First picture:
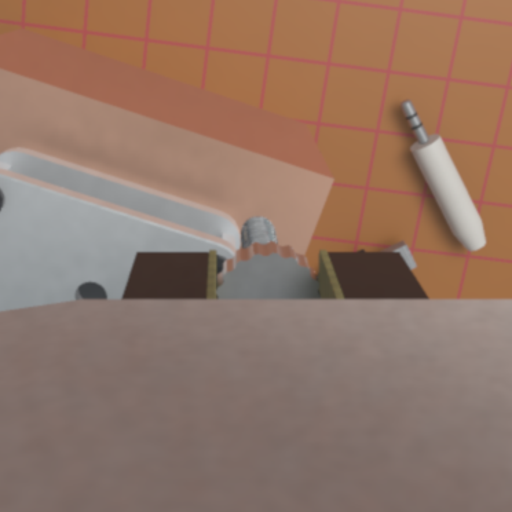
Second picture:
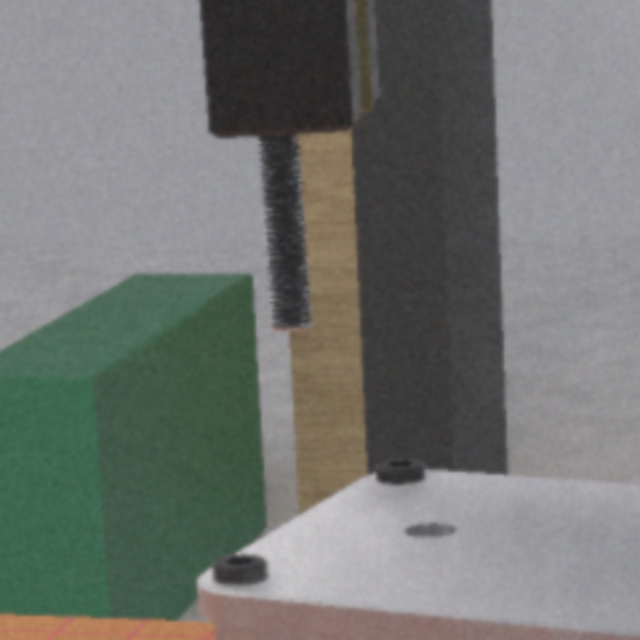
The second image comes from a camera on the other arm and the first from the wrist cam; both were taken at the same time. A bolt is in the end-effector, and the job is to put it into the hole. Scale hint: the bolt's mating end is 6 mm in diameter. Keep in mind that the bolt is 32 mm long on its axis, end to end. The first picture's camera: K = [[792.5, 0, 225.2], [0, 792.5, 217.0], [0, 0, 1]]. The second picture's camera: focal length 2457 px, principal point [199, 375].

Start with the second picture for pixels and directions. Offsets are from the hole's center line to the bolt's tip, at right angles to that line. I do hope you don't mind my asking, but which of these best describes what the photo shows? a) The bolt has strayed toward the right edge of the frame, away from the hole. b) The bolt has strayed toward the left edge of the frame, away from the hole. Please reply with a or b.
b
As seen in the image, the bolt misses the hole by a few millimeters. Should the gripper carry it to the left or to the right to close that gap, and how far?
To the right, 16.5 mm
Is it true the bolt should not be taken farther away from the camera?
Yes
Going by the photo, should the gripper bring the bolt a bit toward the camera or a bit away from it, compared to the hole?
A bit toward the camera, 34.9 mm.
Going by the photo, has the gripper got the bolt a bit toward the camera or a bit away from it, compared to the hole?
A bit away from the camera, 34.9 mm.
